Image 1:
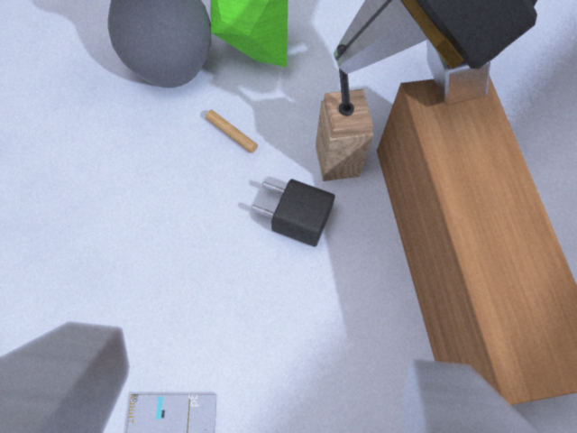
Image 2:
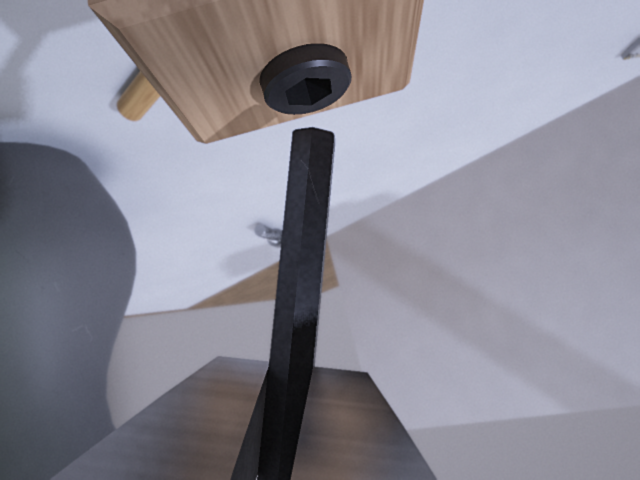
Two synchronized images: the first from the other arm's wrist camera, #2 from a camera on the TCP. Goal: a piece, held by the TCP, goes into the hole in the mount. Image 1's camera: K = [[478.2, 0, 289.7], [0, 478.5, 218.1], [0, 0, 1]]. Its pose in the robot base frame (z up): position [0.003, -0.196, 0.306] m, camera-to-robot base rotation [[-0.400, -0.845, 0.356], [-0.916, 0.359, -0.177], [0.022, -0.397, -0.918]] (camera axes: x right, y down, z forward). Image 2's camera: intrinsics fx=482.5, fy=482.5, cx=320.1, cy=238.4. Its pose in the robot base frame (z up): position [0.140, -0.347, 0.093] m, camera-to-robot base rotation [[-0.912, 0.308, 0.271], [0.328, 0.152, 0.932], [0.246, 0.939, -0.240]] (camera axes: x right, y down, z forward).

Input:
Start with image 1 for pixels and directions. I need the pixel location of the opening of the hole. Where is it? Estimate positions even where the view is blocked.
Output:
[346, 107]
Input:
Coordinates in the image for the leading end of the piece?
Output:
[346, 102]
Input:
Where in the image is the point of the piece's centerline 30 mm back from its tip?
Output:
[342, 57]
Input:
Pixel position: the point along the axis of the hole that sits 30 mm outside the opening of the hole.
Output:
[353, 74]
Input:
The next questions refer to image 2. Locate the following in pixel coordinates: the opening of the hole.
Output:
[309, 92]
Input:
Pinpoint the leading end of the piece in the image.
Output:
[314, 133]
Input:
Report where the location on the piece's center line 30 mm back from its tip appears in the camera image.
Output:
[285, 432]
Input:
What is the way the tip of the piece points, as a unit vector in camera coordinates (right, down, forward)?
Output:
[0.09, -0.99, 0.09]
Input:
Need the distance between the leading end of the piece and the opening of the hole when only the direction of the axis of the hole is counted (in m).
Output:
0.004 m
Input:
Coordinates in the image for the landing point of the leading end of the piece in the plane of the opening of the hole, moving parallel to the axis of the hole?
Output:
[304, 97]
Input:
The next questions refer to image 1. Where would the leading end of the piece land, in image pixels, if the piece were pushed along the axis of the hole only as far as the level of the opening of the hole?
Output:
[345, 106]
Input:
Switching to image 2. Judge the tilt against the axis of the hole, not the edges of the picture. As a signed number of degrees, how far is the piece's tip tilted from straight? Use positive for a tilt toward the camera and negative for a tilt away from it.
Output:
+7°
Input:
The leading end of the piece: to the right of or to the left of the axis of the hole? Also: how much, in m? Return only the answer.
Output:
left, 0.001 m
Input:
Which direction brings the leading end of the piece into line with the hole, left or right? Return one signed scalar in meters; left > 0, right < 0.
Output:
-0.001
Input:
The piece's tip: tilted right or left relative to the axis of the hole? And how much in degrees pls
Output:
right, 20°
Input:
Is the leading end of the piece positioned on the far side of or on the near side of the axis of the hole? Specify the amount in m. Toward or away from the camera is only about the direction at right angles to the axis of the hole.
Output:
far side, 0.001 m
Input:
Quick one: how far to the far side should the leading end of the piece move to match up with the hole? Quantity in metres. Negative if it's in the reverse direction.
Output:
-0.001
